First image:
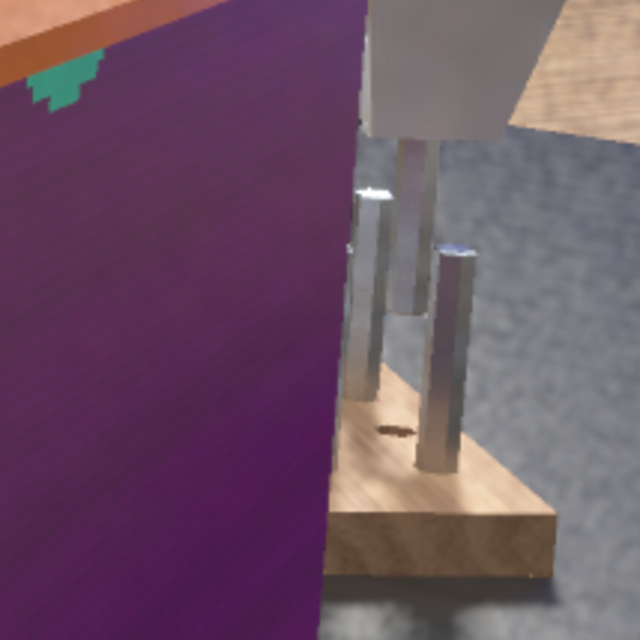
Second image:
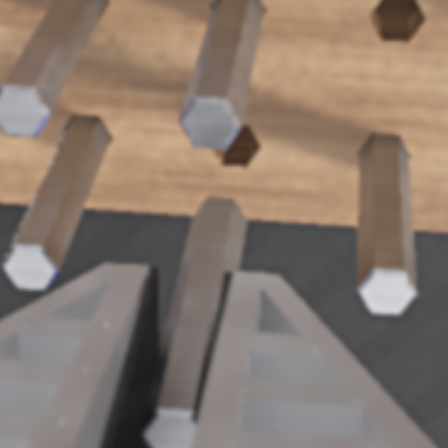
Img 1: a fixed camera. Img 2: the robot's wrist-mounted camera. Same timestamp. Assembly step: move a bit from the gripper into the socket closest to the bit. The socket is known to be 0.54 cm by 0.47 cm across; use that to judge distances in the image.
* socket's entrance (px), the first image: (395, 431)
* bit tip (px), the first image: (405, 312)
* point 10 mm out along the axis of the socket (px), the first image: (402, 351)
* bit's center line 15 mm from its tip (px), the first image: (415, 190)
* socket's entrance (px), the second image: (234, 145)
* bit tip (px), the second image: (220, 216)
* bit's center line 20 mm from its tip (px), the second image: (194, 340)
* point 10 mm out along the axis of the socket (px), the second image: (225, 191)
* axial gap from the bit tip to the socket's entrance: 15 mm
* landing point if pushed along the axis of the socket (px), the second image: (234, 145)
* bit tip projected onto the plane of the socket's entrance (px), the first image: (396, 431)
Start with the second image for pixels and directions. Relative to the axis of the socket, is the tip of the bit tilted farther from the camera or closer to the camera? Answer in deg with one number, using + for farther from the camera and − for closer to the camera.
0
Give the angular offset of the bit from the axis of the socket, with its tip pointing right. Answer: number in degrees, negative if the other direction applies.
0
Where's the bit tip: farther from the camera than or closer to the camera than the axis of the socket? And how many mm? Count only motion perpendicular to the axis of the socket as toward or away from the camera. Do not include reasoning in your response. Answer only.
0 mm
